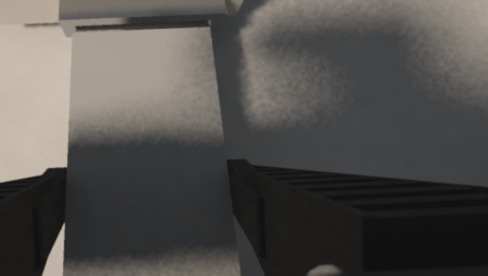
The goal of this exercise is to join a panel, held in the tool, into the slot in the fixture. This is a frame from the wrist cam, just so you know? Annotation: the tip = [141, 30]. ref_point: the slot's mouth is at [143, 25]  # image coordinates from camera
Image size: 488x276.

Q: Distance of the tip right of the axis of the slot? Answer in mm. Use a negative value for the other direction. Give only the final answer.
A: -1

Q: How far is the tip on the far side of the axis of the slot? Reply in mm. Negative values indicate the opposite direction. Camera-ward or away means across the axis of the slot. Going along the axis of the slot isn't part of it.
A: -3
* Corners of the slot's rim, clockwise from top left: [74, 26], [210, 20], [209, 25], [76, 30]
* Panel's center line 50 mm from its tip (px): [148, 195]
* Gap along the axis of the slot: 3 mm
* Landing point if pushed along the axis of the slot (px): [140, 21]
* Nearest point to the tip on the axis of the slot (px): [143, 34]
